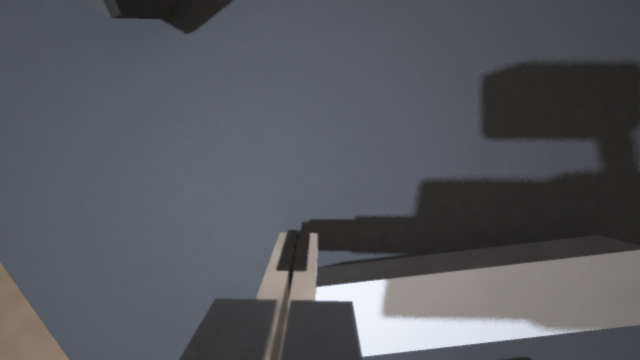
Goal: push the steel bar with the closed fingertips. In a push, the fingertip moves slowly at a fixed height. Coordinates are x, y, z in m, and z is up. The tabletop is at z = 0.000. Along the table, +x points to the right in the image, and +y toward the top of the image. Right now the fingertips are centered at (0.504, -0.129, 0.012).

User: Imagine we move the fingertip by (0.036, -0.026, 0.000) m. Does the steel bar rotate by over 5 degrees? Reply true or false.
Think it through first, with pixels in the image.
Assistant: The push goes from (298, 245) to (370, 295).
In the image, it goes mostly right.
The center of mass is at (470, 293).
The push's line passes below the center of mass.
Pushing right, below the center of mass, turns it counterclockwise.
Answer: true
